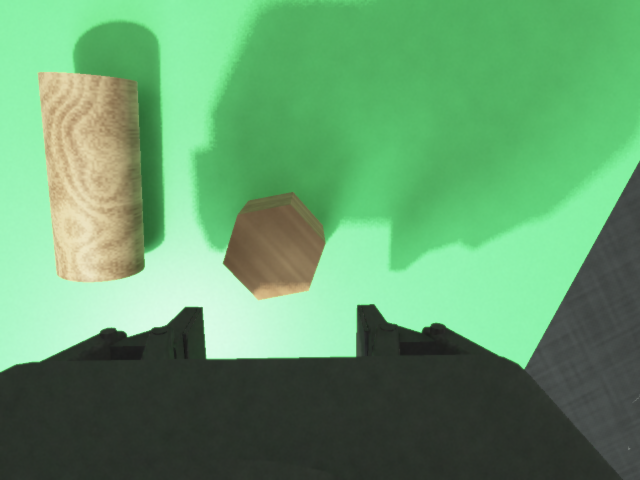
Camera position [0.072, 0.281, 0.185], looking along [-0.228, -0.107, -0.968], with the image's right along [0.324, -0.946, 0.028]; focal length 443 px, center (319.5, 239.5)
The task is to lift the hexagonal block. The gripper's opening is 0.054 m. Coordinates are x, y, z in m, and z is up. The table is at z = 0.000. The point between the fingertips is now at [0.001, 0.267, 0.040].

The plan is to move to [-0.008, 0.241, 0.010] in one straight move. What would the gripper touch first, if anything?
Nothing

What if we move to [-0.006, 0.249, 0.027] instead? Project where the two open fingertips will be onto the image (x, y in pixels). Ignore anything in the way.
[253, 347] and [391, 345]

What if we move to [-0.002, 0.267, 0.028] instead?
[210, 325] and [351, 323]

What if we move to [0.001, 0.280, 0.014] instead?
[189, 297] and [321, 295]

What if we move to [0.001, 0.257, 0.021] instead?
[239, 320] and [374, 318]

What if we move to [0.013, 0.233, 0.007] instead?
[307, 297] and [432, 295]
